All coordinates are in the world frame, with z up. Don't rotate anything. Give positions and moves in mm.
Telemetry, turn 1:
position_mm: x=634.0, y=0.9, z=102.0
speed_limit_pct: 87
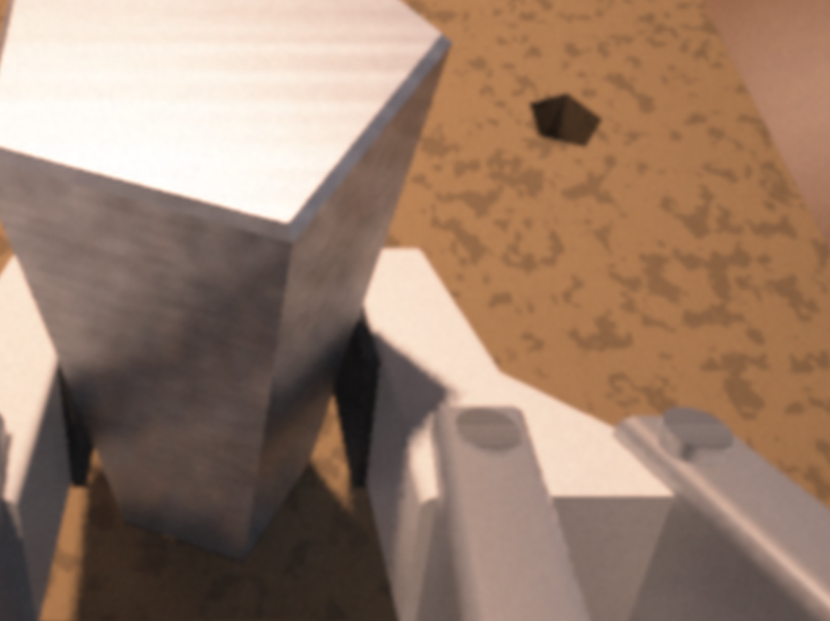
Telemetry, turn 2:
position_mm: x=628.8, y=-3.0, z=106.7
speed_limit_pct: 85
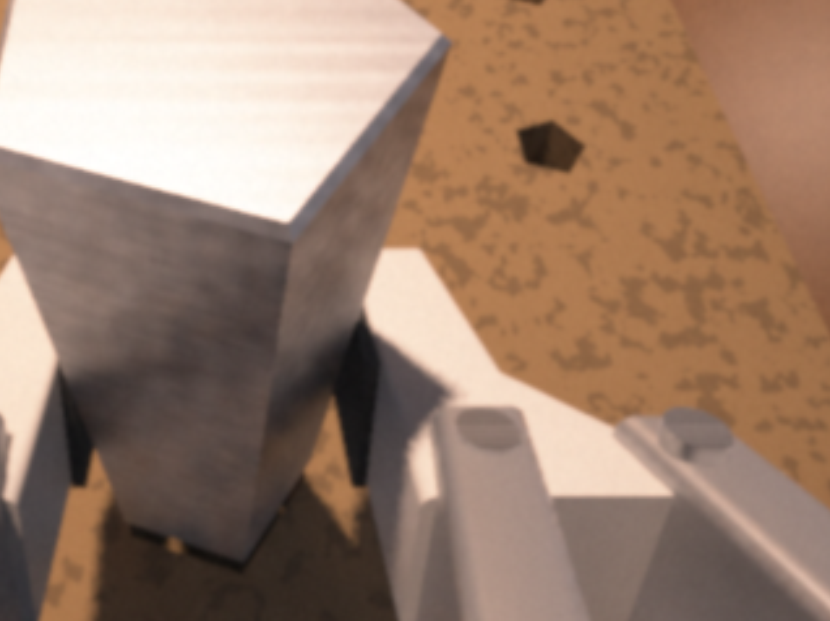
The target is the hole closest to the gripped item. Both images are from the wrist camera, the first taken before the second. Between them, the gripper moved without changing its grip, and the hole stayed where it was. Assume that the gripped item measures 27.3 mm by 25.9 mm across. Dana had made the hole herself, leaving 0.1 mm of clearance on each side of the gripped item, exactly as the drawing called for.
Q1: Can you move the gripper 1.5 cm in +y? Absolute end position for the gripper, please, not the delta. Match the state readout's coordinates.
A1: x=628.8, y=12.0, z=106.7
